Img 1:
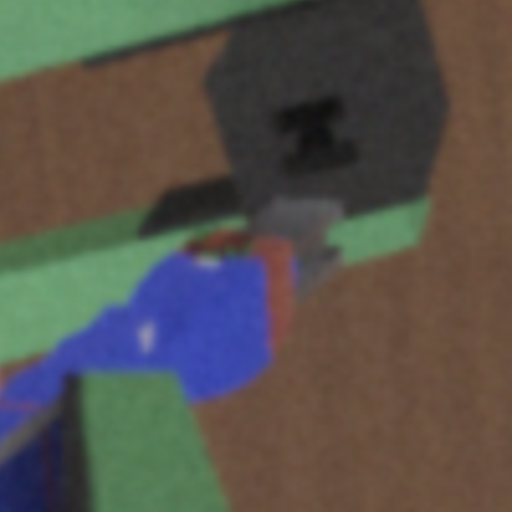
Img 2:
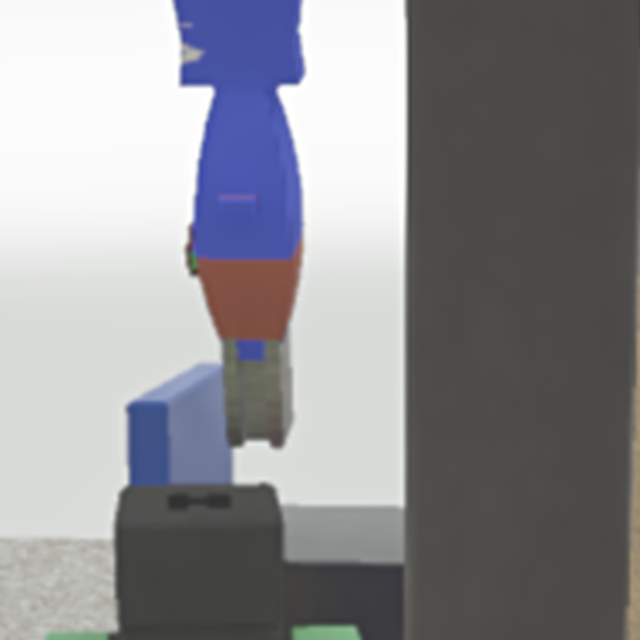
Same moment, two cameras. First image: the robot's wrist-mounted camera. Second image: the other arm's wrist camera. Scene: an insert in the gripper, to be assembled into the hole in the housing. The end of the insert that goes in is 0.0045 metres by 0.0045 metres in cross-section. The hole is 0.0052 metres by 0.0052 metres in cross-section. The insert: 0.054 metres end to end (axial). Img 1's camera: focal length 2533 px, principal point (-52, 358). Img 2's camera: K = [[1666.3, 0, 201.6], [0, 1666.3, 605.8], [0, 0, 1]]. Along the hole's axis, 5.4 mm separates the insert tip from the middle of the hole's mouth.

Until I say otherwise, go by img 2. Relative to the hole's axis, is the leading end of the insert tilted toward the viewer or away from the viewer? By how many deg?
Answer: 15° away

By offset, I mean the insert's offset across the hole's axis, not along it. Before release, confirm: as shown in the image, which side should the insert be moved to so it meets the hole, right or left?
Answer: Left

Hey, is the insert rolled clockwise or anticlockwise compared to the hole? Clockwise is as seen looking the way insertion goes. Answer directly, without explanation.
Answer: clockwise

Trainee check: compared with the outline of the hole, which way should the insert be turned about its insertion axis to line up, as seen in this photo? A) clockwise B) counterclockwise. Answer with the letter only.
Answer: B

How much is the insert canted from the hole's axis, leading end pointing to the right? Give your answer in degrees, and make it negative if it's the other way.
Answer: 3

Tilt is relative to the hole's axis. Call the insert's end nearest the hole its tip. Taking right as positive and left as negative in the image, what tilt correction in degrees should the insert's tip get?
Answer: -3°
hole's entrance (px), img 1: (314, 137)
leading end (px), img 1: (313, 230)
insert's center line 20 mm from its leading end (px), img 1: (192, 330)
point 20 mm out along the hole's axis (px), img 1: (276, 225)
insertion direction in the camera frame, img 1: [0.25, -0.36, 0.90]
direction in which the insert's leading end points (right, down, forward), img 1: [0.49, -0.35, 0.80]
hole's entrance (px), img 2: (198, 501)
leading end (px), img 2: (261, 435)
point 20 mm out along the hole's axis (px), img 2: (193, 246)
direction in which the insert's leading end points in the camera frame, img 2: [0.06, 0.84, 0.54]
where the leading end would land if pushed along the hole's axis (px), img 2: (261, 502)
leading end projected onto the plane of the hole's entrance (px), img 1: (322, 206)

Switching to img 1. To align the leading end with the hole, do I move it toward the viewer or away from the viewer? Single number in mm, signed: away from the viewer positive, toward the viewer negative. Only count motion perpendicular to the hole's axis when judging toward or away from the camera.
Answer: -4.5

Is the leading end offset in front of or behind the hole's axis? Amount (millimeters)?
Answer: 4.5 mm behind
